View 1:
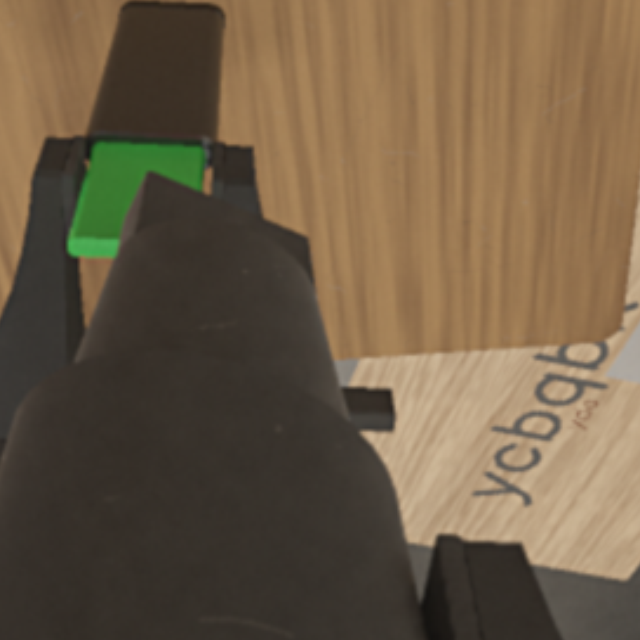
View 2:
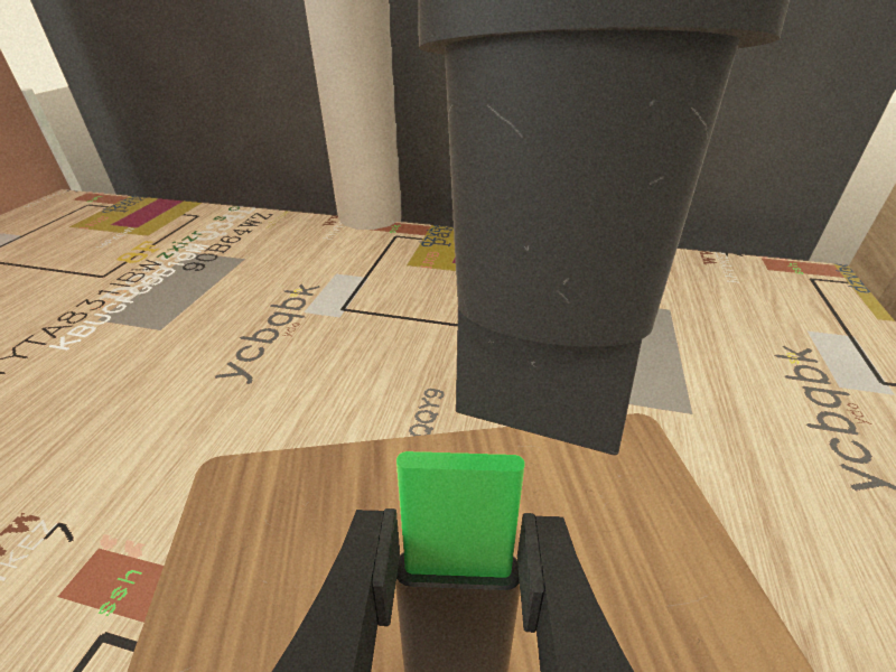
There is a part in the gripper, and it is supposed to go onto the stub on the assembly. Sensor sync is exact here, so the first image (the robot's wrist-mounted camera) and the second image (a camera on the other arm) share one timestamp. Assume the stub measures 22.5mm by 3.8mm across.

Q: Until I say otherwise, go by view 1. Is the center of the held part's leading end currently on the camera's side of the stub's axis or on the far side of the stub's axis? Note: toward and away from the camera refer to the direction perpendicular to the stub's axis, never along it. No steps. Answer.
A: Camera's side

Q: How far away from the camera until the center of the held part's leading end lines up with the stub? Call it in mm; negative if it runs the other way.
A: 9

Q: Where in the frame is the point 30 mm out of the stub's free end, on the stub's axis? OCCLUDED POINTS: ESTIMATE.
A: (112, 374)

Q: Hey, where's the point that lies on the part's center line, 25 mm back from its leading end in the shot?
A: (213, 313)

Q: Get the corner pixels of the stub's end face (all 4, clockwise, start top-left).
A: (68, 237), (198, 243), (197, 261), (68, 255)

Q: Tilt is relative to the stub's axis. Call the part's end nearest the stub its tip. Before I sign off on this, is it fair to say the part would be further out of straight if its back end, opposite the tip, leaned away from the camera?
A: No

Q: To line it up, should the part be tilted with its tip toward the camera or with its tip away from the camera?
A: Tilt it 7° with its tip toward the camera.

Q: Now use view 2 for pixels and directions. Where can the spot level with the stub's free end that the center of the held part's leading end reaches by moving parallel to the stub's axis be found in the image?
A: (536, 432)

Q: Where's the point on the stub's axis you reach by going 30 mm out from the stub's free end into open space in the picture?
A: (463, 312)

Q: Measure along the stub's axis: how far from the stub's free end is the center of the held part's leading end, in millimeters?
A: 4 mm

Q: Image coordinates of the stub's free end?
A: (460, 461)

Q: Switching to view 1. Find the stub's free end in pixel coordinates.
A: (133, 249)

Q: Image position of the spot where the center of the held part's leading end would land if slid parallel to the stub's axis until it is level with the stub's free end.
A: (217, 216)

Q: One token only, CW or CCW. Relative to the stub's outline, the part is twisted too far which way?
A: CW

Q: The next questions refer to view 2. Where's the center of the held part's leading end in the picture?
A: (538, 417)

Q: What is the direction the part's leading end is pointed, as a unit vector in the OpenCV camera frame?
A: [-0.01, 0.90, 0.43]

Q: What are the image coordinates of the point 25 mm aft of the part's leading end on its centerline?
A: (552, 289)

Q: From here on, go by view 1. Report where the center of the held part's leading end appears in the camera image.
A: (216, 229)
